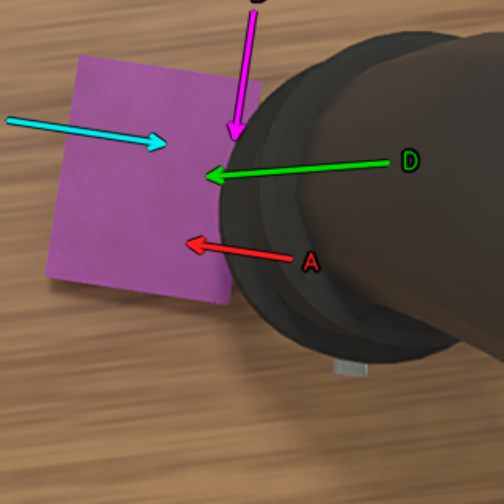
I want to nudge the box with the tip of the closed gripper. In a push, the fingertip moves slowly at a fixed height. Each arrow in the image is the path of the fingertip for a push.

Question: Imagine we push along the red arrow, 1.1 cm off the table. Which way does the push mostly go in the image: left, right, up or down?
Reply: left

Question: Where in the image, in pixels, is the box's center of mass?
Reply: (154, 182)

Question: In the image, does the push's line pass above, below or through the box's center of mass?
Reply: Below it

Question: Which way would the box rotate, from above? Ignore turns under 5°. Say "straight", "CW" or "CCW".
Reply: CW
